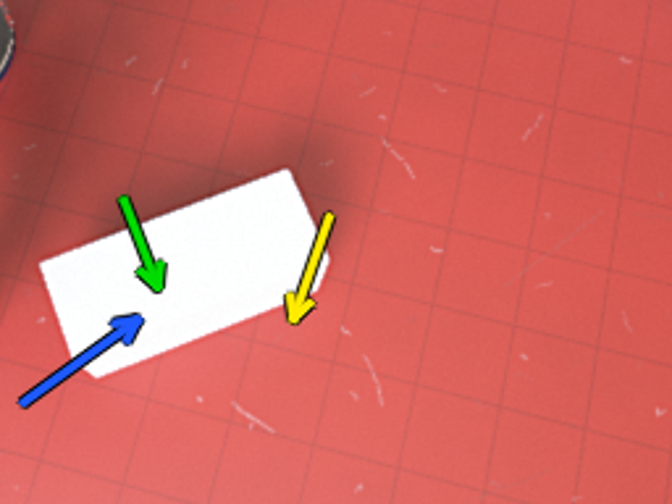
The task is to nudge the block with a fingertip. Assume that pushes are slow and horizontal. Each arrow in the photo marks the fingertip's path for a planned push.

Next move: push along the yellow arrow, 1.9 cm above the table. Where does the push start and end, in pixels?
From (329, 216) to (293, 319)

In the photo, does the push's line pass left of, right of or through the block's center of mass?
Right of it

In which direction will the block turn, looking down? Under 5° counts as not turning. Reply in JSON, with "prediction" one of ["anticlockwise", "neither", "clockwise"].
{"prediction": "clockwise"}
